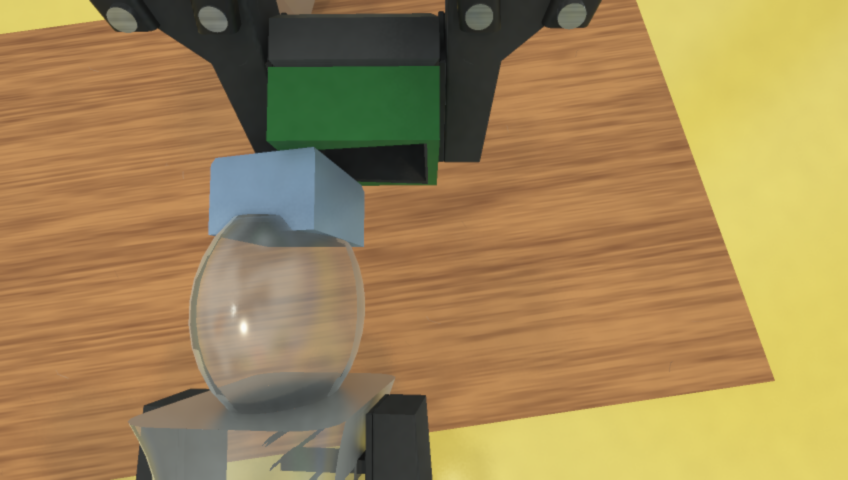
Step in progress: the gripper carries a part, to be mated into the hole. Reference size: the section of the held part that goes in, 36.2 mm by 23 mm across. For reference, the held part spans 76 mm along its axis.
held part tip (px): [293, 170]
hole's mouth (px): [368, 167]
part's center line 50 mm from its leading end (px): [288, 404]
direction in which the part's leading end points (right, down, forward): [-0.01, -0.99, 0.10]
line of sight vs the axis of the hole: 78 deg
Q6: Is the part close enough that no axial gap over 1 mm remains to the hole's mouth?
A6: yes
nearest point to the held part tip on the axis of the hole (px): [368, 170]
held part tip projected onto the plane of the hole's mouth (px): [293, 167]
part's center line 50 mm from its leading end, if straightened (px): [289, 402]
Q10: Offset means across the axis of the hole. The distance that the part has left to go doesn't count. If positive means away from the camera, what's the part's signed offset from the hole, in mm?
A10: +3 mm
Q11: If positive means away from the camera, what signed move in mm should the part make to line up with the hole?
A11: -3 mm
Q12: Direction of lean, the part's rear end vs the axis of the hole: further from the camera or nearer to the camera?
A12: nearer
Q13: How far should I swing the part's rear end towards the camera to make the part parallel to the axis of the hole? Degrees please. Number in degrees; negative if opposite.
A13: -2
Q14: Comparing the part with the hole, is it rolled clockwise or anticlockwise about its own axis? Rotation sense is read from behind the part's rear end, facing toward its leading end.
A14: anticlockwise
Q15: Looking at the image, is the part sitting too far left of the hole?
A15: Yes
